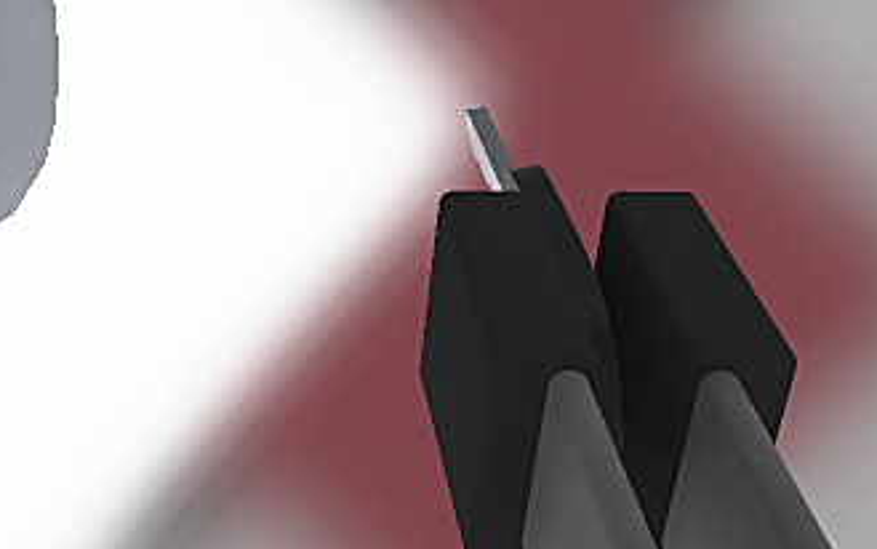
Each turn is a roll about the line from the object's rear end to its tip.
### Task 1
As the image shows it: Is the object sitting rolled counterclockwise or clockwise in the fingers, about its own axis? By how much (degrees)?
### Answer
13° counterclockwise
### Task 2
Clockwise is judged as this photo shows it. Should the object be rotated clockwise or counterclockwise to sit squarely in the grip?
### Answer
clockwise
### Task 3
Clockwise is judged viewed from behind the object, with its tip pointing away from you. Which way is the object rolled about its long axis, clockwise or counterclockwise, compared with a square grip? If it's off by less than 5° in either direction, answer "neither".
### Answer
counterclockwise
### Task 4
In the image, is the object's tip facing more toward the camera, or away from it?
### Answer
away
